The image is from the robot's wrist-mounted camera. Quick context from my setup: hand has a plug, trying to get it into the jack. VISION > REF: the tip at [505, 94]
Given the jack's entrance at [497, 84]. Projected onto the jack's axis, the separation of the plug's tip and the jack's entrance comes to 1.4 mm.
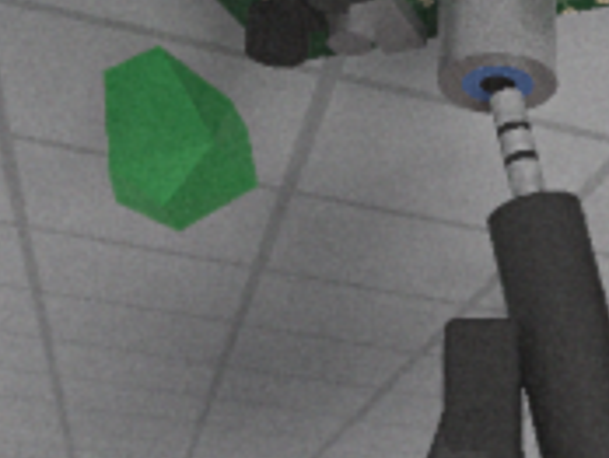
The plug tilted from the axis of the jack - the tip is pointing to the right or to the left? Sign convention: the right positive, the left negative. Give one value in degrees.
-12
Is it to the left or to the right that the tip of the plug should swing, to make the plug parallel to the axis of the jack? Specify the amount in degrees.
Right, 12°
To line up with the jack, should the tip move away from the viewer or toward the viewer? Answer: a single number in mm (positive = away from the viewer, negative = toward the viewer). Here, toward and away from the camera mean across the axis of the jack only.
+0.5
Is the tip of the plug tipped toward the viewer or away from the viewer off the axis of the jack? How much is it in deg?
Away, 1°
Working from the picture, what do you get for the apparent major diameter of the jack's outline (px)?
37 px
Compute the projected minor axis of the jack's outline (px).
19 px
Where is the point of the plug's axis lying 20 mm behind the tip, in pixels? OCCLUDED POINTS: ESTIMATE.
[547, 267]
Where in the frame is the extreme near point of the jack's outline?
[497, 74]
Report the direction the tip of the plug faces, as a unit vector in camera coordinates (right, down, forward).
[-0.23, -0.90, 0.37]
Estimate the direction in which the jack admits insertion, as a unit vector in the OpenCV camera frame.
[-0.02, -0.93, 0.37]
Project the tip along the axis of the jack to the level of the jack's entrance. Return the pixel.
[505, 82]
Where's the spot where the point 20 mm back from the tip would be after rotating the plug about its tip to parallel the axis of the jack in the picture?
[504, 273]
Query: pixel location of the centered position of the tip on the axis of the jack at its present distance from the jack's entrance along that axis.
[497, 96]
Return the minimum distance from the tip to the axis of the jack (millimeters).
0.9 mm
